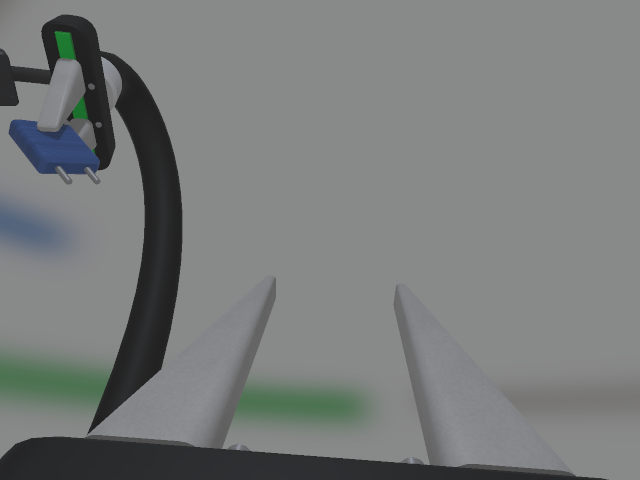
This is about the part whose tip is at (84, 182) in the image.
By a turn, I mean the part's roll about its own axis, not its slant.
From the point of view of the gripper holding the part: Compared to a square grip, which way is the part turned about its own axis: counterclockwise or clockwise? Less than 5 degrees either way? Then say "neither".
Counterclockwise
